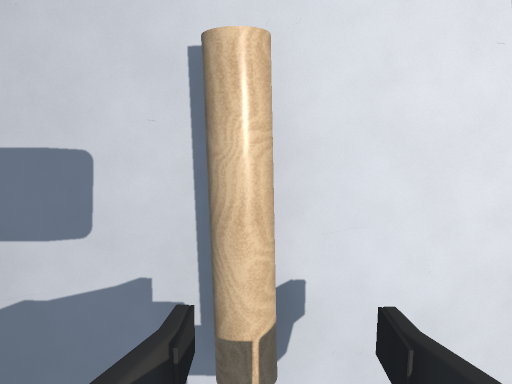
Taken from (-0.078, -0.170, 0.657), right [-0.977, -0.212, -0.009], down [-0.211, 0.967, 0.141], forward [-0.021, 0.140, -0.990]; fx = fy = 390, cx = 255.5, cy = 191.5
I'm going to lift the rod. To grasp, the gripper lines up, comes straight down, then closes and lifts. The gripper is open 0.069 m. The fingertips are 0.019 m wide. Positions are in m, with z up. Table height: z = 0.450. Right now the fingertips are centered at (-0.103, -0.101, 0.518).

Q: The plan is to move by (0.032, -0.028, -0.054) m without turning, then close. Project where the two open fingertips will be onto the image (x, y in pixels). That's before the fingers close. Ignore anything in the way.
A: (160, 212) and (296, 213)

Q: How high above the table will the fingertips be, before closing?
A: 0.014 m

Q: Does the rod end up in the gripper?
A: Yes.
